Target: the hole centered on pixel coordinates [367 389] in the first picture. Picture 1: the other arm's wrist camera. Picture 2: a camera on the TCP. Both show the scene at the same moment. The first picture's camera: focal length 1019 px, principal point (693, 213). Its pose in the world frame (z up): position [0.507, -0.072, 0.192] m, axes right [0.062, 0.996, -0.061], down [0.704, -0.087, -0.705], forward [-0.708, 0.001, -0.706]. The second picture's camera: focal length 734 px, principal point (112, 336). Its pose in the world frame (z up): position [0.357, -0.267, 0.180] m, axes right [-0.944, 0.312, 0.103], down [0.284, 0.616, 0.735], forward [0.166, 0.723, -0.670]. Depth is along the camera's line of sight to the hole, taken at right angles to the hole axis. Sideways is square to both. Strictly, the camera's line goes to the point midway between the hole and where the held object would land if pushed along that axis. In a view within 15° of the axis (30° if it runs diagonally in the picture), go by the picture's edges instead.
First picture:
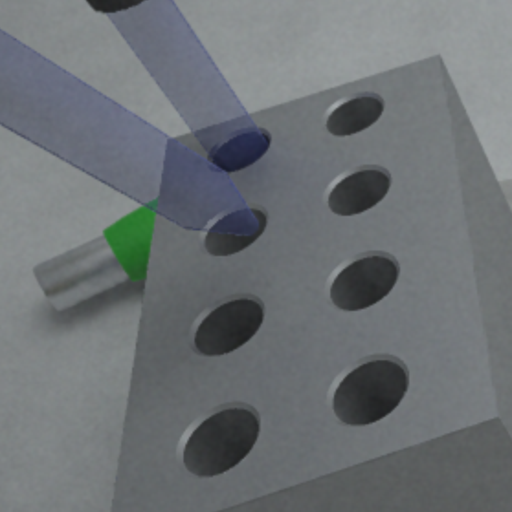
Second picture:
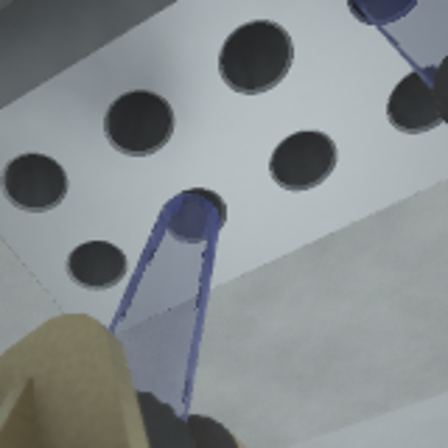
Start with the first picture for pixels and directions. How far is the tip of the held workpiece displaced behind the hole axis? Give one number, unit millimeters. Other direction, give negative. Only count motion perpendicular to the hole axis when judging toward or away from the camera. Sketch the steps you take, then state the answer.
The first picture: tip at (252, 228), hole at (367, 389)
The second picture: tip at (193, 208), hole at (96, 266)
Let g be the gap along the axis, d the offset away from the first picture's camera, and s the offset to the right in the first picture
s ≈ 0.6 mm
In the first picture it looks 39.7 mm out along the axis: 0.68 g + 0.73 d = 39.7
In the second picture it looks -11.8 mm out along the axis: 0.59 g - 0.65 d + 0.48 s = -11.8
Solving: g = 19.5 mm, d = 36.3 mm
Final answer: 36.3
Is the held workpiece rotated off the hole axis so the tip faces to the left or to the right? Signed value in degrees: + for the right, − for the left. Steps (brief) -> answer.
Tip at (252, 228)
30 mm back along its center line: (119, 149)
If it were straight, that would be at (171, 118)
The difference has a component of 60.4 px to the left
At about 6.02 px/mm, that's 60.4 / 6.02 = 10.0 mm
Its back end leans asin(10.0 / 30) = 19° that way, so its tip points to the right
Final answer: 19
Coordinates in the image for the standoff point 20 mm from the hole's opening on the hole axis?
(322, 328)
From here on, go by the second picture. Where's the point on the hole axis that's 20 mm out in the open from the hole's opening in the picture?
(98, 313)
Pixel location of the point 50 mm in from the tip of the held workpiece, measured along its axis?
(168, 293)
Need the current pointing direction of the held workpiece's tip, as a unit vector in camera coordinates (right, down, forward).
[0.18, -0.43, 0.89]
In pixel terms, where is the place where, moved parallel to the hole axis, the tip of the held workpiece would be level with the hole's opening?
(183, 166)
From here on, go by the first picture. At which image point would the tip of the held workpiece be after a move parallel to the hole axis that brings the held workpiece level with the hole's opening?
(296, 288)
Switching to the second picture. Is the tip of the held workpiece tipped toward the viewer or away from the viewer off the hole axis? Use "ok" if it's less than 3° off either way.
Away
